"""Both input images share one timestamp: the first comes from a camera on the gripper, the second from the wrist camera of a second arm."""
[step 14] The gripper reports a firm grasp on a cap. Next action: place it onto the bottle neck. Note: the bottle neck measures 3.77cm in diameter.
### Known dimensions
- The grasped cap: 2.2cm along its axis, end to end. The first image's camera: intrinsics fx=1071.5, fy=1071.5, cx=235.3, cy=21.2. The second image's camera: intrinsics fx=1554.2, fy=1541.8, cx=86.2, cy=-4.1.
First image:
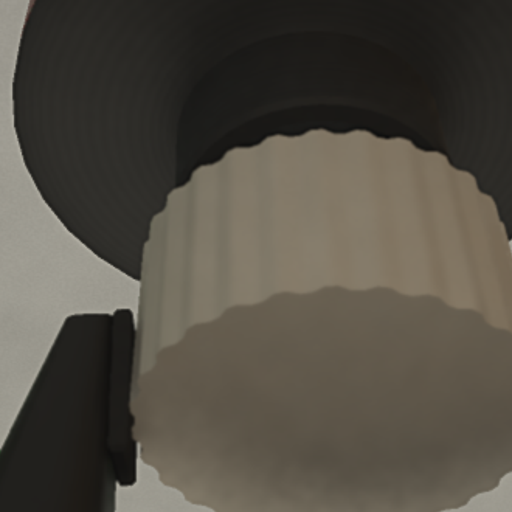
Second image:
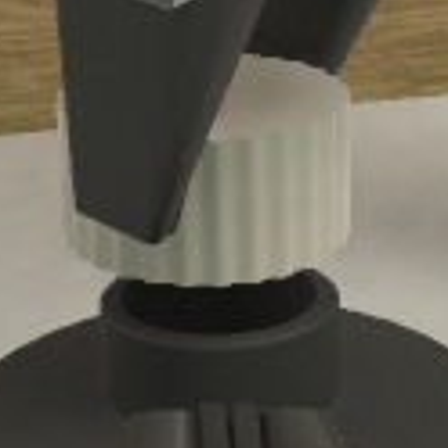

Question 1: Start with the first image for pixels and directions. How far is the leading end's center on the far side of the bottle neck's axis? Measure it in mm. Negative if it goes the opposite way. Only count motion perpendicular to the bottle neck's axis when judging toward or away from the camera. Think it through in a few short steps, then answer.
The first image: leading end at (324, 264), bottle neck at (316, 211)
The second image: leading end at (205, 226), bottle neck at (218, 293)
Let g be the gap along the axis, d the offset away from the first image's camera, and s the offset to the right in the first image
s ≈ 0.2 mm
In the first image it looks 6.5 mm out along the axis: 0.7 g + 0.71 d = 6.5
In the second image it looks 10.4 mm out along the axis: 0.92 g - 0.12 d + 0.37 s = 10.4
Solving: g = 11.0 mm, d = -1.7 mm
Answer: -1.7
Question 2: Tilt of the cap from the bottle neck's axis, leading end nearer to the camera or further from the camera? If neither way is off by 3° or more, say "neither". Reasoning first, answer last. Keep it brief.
If it were straight, the cap would be seen about 47° from end-on
It's seen about 49° from end-on
Its tail end leans 49 - 47 = 2° further from the camera, so its leading end points nearer to the camera
Answer: neither
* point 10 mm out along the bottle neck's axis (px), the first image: (323, 268)
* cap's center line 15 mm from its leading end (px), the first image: (333, 368)
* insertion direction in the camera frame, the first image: [-0.02, -0.56, 0.83]
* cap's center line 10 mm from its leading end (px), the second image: (203, 166)
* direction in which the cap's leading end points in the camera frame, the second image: [0.04, 0.97, 0.24]
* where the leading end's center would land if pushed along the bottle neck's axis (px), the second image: (208, 292)
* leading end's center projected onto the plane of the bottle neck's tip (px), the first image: (316, 202)
